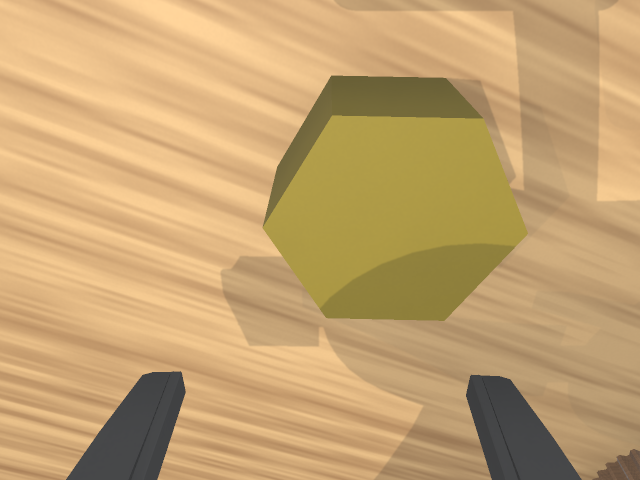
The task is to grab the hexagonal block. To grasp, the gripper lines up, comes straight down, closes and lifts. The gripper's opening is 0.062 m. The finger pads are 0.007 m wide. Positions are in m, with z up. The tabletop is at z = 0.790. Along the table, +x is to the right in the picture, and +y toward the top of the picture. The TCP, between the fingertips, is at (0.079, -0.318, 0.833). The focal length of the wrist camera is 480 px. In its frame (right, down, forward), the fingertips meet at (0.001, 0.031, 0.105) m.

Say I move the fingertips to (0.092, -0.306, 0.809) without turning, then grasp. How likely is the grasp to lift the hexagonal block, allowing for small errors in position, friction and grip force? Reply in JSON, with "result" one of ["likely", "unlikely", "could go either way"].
{"result": "could go either way"}

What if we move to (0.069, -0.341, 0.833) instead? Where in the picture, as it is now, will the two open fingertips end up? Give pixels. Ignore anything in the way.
(156, 448) and (409, 451)

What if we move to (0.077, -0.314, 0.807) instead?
(202, 293) and (438, 295)
